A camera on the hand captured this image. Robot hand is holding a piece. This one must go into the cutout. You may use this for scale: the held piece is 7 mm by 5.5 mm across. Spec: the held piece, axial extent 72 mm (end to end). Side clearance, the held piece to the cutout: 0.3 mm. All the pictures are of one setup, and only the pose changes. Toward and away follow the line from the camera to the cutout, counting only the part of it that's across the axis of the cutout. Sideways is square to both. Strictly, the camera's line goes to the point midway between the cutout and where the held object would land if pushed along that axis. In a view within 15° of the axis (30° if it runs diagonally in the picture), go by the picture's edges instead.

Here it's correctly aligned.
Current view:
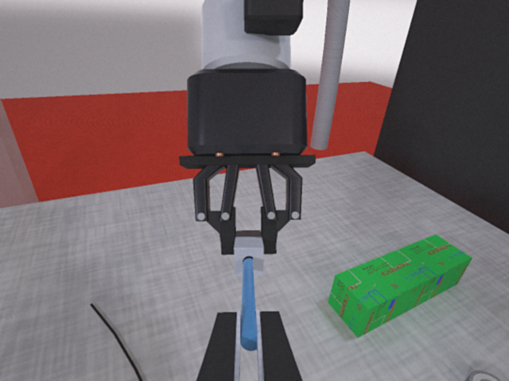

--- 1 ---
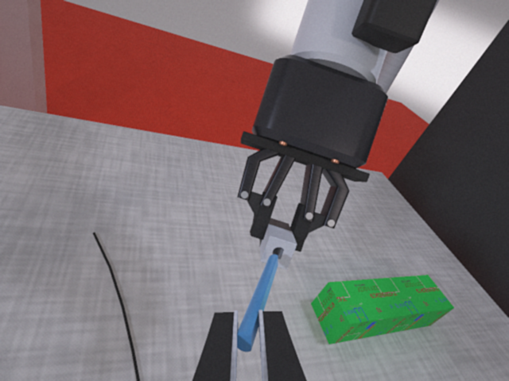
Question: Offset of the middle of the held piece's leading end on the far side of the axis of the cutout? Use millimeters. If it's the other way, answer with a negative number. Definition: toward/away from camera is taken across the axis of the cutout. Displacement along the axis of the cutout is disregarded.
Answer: -0.7

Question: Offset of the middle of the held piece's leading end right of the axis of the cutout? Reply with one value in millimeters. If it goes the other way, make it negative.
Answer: -3.2

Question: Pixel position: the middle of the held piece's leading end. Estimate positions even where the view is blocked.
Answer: [274, 260]

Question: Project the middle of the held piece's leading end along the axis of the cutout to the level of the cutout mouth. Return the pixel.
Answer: [273, 253]

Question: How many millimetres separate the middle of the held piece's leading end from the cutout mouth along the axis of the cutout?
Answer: 11.0 mm

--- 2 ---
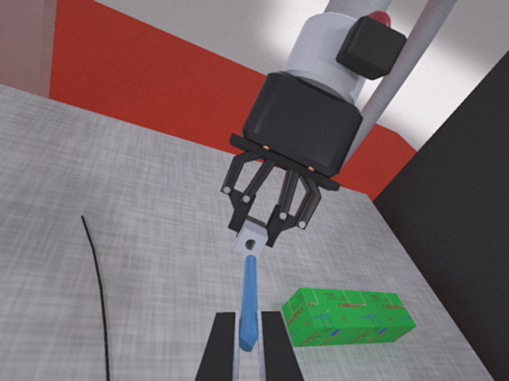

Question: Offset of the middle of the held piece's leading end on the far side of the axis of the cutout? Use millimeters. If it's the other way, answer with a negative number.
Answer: 0.0

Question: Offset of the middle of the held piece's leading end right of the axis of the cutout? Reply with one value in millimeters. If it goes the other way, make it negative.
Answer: 0.1

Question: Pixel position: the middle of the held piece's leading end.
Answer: [250, 260]

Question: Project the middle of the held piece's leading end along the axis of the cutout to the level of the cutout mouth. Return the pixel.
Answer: [250, 244]

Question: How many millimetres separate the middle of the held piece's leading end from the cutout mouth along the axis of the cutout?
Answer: 28.6 mm

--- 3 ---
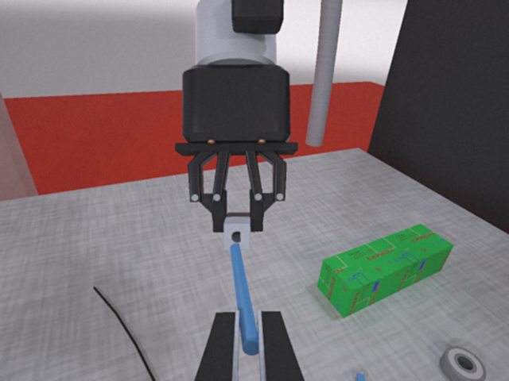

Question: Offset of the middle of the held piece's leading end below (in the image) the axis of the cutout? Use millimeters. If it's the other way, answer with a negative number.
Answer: 0.1

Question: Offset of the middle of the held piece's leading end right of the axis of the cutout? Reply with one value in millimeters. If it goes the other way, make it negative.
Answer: 0.2

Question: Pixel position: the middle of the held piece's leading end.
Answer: [236, 249]

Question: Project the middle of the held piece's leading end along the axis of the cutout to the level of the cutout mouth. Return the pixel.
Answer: [237, 237]

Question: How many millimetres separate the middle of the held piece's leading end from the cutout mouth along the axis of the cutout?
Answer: Hard to tell when looking along the axis: probably 12 to 32 mm. A side view would help.

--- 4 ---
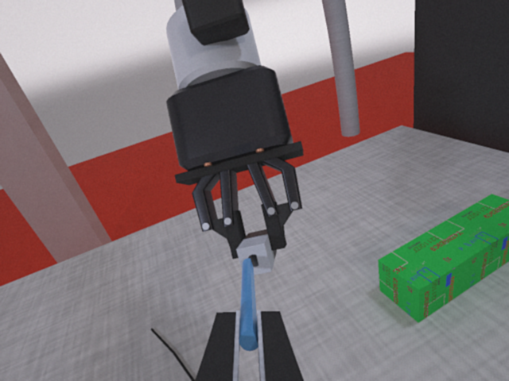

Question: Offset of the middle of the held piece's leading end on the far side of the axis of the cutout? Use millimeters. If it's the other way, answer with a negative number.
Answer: 1.5

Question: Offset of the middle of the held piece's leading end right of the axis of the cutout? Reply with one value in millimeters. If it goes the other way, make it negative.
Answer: -1.8

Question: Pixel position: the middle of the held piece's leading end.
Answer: [248, 264]

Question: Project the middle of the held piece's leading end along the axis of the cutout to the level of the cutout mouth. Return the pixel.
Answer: [249, 261]

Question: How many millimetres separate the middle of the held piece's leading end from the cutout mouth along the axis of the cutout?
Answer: 4.7 mm

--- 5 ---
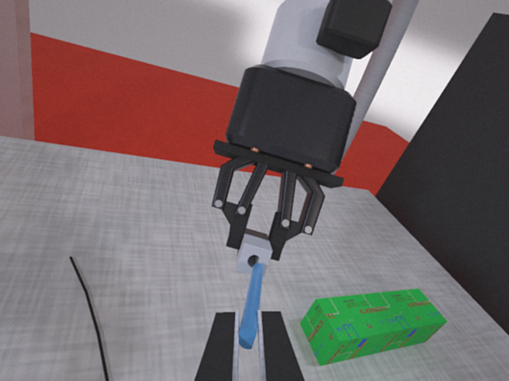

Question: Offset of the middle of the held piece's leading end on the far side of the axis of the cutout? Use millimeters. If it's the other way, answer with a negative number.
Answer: 3.7

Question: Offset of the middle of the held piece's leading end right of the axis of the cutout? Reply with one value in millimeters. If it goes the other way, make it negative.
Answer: 2.1

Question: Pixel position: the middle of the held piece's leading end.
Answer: [258, 269]

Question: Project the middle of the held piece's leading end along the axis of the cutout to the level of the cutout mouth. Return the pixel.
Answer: [258, 267]

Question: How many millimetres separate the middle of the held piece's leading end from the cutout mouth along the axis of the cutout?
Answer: 3.3 mm
